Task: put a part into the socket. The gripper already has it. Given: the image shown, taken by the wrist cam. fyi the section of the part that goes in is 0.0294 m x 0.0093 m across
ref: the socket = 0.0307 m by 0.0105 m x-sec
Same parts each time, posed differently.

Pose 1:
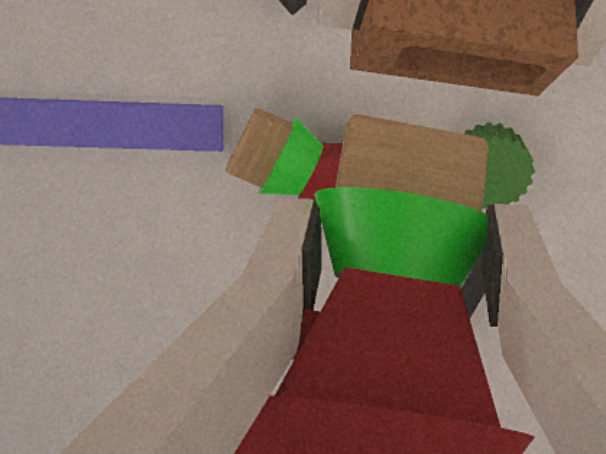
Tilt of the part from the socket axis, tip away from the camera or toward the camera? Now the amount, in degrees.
0.7° away
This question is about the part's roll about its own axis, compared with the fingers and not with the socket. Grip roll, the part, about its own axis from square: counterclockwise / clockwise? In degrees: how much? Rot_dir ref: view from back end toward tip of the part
9.6° clockwise
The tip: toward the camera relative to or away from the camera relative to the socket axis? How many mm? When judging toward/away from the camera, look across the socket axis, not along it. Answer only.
7 mm away
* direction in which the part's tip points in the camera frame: [0.12, -0.91, 0.39]

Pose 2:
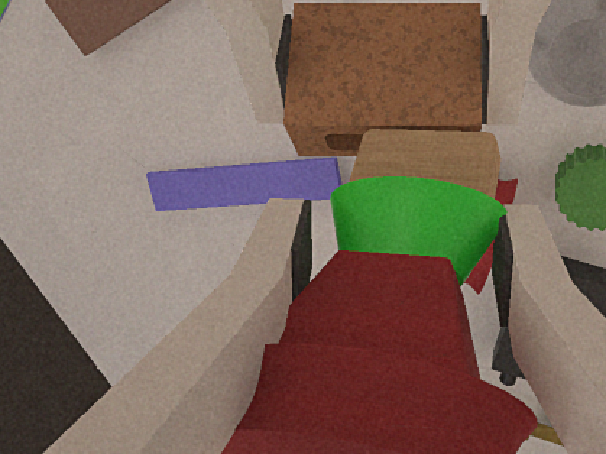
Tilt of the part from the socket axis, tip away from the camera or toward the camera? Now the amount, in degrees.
15.2° away
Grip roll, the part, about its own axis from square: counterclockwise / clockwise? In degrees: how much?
14.0° counterclockwise
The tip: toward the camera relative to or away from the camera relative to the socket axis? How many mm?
9 mm toward
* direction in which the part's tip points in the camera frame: [0.20, -0.78, 0.60]

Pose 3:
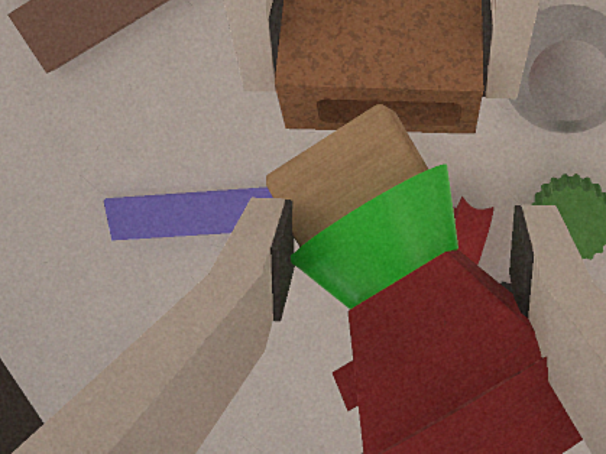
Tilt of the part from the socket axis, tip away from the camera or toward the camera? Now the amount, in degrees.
9.6° toward
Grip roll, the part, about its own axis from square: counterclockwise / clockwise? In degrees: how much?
16.0° counterclockwise
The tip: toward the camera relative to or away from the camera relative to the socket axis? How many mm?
4 mm toward
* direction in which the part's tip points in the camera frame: [-0.50, -0.84, 0.23]

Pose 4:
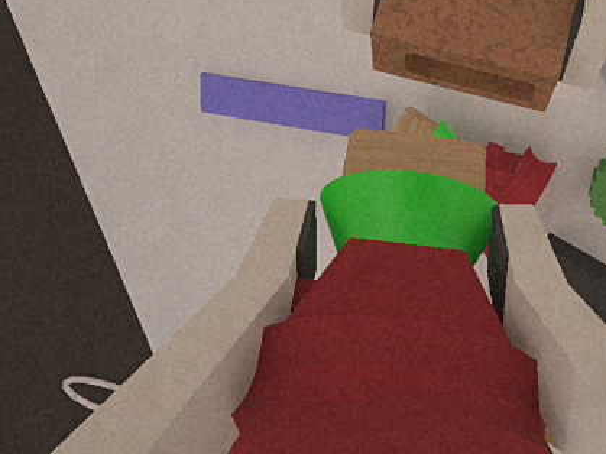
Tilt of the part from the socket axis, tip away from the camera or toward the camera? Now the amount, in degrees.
25.2° away
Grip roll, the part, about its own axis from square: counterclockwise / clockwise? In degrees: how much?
3.6° clockwise
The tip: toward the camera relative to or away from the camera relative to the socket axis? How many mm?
3 mm toward
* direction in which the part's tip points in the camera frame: [0.07, -0.69, 0.72]

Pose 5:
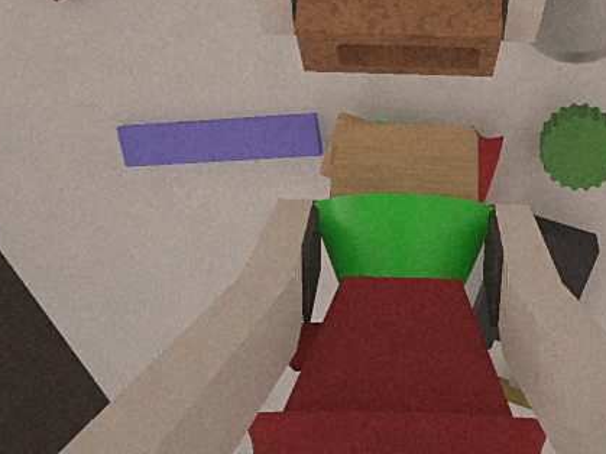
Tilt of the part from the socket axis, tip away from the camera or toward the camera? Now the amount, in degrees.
0.0°
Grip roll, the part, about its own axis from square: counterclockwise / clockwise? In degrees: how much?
0.0°
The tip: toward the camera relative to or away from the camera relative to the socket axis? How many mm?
0 mm
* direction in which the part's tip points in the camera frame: [0.02, -0.93, 0.37]

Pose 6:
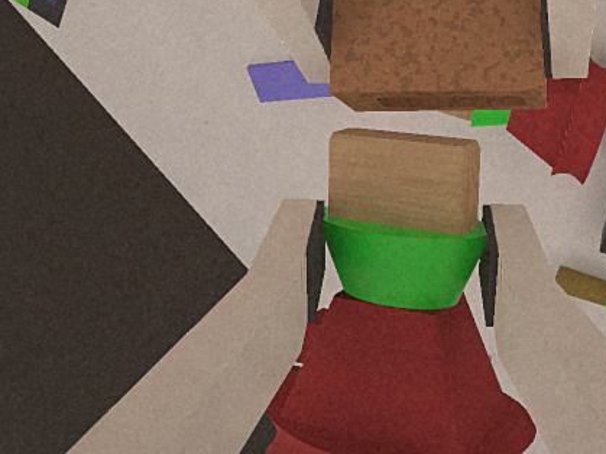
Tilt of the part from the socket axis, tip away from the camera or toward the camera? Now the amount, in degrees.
18.7° toward
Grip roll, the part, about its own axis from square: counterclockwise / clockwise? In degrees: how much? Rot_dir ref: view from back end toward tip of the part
24.1° counterclockwise
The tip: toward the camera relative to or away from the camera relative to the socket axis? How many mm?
10 mm toward
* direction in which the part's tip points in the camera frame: [0.03, -0.99, -0.14]

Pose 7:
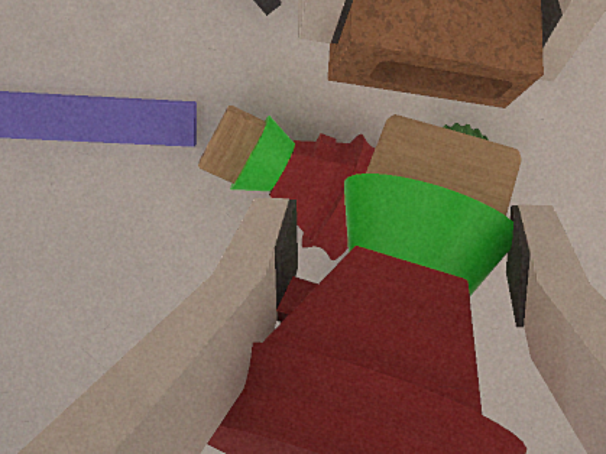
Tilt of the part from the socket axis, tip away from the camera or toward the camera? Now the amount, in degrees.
10.8° away
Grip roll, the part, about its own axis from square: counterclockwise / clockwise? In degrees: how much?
1.4° clockwise
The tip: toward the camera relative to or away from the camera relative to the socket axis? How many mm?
1 mm away
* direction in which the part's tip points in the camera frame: [0.29, -0.81, 0.51]

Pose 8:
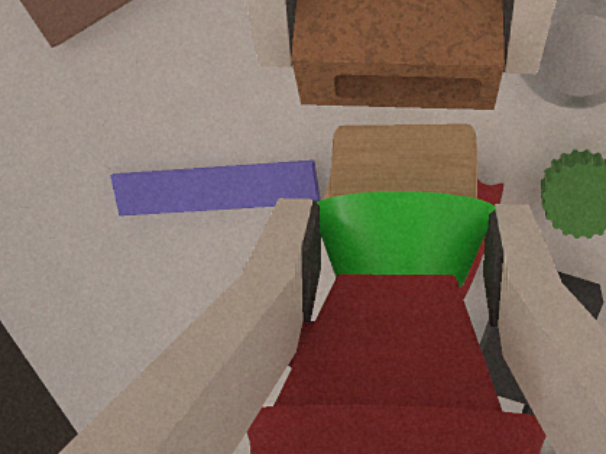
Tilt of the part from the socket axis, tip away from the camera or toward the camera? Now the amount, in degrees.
2.0° toward
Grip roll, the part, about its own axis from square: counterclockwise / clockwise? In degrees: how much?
7.1° counterclockwise
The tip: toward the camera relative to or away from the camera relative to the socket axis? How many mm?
3 mm away
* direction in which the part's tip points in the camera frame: [0.03, -0.91, 0.41]
